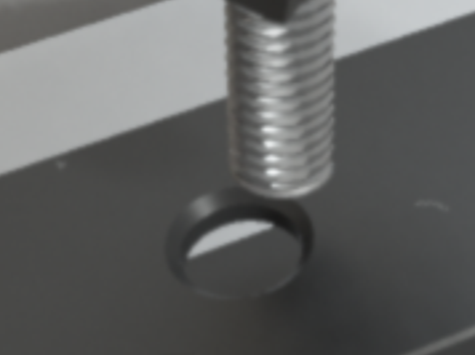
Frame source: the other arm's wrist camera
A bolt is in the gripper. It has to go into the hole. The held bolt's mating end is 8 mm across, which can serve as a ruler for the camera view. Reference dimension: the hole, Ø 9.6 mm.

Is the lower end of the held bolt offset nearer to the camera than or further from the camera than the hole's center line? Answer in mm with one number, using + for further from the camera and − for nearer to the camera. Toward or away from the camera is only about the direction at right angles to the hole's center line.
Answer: 1

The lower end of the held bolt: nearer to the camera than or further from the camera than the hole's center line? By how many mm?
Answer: 1 mm further

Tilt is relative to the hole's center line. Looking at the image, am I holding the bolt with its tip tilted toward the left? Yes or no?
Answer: Yes

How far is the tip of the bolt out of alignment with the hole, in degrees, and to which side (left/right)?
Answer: 7 degrees, left

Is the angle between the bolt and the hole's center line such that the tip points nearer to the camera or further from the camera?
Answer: nearer

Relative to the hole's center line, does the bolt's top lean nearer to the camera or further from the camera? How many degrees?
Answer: 10 degrees further
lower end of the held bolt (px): [280, 168]
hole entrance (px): [239, 241]
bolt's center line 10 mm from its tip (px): [280, 58]
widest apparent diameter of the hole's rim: 124 px
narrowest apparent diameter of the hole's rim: 91 px
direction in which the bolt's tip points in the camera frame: [-0.10, 0.78, 0.62]
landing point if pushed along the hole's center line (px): [290, 227]
